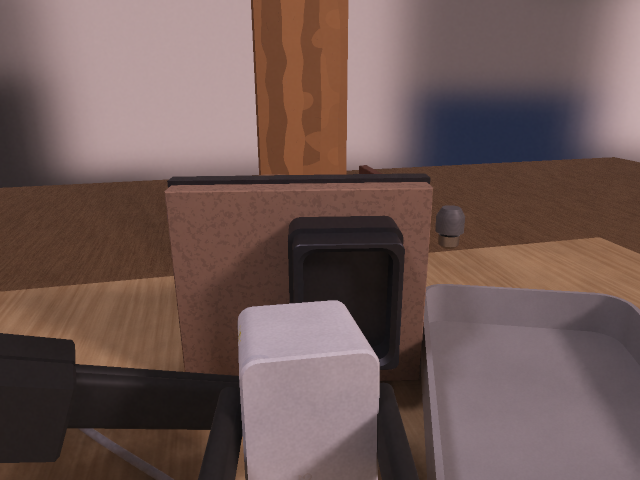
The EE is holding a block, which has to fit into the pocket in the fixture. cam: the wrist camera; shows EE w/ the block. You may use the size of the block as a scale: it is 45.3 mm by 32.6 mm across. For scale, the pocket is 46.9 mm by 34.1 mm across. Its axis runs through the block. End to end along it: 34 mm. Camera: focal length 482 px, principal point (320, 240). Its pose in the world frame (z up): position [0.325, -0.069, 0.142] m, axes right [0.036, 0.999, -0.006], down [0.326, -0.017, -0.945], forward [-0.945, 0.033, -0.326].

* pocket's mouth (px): (348, 310)
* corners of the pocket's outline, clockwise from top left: (302, 254), (394, 252), (389, 362), (304, 364)
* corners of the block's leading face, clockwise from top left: (239, 308), (344, 300), (345, 430), (246, 442)
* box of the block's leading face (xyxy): [239, 300, 345, 442]
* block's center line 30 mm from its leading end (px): (310, 433)
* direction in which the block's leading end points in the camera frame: [-0.18, -0.23, 0.96]
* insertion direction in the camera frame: [-0.04, -0.33, 0.94]
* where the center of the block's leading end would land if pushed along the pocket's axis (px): (296, 311)

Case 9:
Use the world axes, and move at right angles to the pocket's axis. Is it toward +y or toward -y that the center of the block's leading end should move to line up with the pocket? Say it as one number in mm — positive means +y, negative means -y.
+19.9

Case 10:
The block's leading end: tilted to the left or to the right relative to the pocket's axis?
left

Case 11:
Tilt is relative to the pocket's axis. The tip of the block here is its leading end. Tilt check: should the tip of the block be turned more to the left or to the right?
right

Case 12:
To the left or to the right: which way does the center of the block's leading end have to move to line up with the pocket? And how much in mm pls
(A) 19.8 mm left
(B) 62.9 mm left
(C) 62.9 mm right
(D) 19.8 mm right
D

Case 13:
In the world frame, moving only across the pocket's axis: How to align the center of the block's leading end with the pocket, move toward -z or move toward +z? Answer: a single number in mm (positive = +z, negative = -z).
-0.3

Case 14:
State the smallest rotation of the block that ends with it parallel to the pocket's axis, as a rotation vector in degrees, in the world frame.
[0, 6, -8]

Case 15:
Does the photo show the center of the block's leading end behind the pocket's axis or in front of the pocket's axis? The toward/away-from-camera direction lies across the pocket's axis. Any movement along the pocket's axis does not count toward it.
in front

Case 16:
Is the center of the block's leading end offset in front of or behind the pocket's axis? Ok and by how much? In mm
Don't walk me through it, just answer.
in front, 1.8 mm

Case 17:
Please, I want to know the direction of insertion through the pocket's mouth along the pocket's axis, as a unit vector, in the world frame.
[-1.00, 0.00, 0.00]

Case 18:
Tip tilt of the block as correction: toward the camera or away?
As correction, the tip should be tilted 5° toward the camera.

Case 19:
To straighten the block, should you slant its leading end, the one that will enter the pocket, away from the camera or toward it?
toward

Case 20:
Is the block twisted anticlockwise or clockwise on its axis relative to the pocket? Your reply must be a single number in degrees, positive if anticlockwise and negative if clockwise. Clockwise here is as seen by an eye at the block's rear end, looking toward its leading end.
0

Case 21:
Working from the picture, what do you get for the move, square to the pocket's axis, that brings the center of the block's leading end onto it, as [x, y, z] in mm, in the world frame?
[0.0, 19.9, -0.3]
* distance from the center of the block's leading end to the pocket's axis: 19.9 mm
